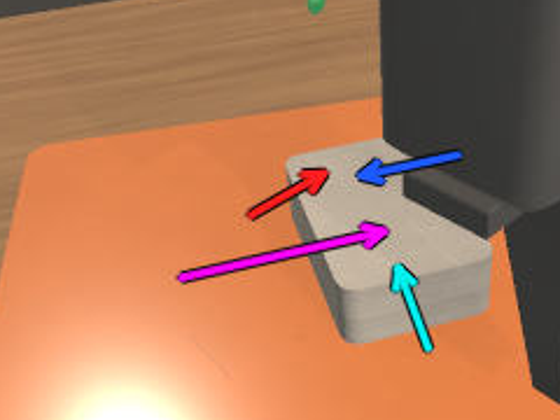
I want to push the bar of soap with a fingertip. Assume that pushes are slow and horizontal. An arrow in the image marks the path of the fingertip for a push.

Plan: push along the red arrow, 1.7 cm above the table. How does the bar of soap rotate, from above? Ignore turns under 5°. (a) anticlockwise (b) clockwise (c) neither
b
